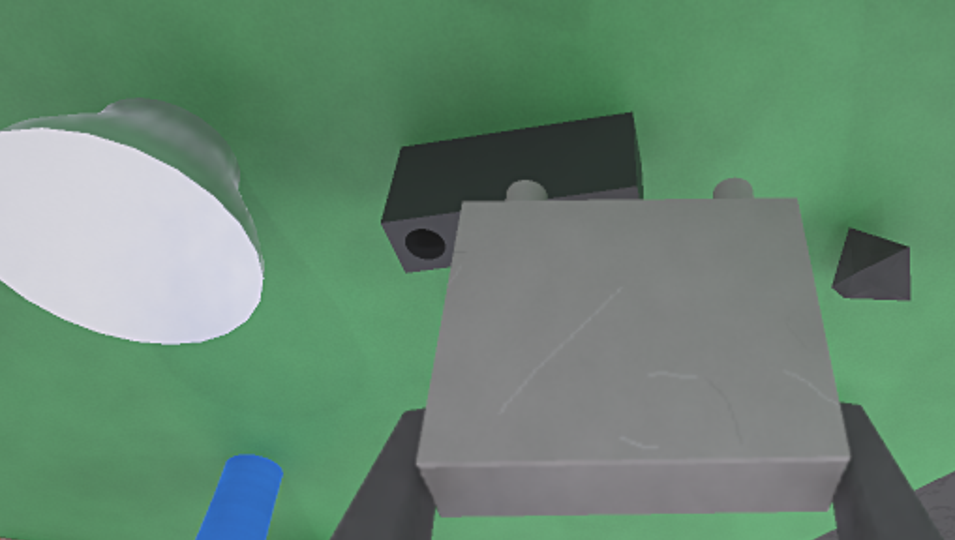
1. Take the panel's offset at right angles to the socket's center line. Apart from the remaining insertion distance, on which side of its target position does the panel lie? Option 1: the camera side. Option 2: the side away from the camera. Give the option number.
1
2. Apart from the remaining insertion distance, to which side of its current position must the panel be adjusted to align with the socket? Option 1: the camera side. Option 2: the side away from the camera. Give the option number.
2
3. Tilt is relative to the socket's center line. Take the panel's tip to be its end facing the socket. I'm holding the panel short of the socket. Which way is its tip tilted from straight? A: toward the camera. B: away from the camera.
A
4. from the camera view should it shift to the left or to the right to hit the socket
to the left
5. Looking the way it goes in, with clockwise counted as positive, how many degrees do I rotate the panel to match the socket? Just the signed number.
-8
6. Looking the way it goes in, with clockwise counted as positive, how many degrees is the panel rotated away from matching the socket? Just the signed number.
+8
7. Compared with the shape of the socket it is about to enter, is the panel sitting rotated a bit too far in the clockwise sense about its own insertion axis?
Yes
